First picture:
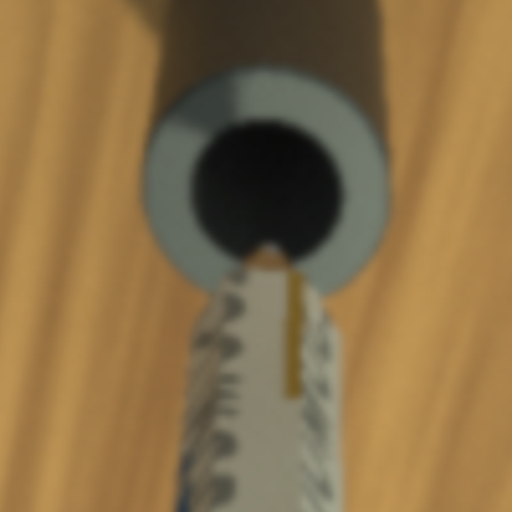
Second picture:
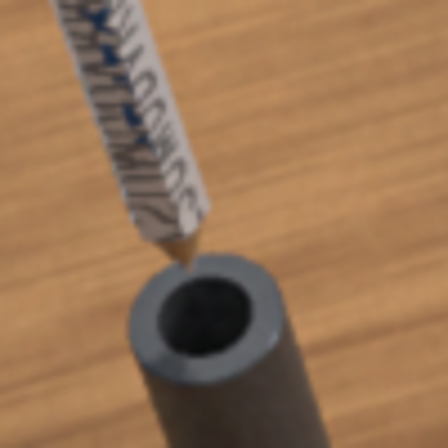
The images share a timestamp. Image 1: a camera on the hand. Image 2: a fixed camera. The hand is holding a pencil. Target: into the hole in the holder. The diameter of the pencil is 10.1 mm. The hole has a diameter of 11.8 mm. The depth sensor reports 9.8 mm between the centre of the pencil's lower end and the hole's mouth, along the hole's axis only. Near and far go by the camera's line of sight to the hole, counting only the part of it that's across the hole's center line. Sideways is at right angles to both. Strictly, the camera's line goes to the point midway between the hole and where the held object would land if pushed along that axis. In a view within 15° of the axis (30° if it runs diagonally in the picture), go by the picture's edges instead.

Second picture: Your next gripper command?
It's lined up and straight, so guide it straight in.
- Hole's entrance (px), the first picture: (266, 194)
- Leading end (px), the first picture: (268, 252)
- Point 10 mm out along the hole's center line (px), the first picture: (264, 251)
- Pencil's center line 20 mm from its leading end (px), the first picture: (263, 382)
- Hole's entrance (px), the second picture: (205, 316)
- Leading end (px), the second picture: (189, 269)
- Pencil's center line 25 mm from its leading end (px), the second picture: (147, 150)
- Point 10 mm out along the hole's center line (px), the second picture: (189, 271)
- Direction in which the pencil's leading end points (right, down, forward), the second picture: [0.08, 0.62, 0.78]
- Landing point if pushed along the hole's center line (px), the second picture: (205, 313)
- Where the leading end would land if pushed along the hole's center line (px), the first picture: (271, 196)
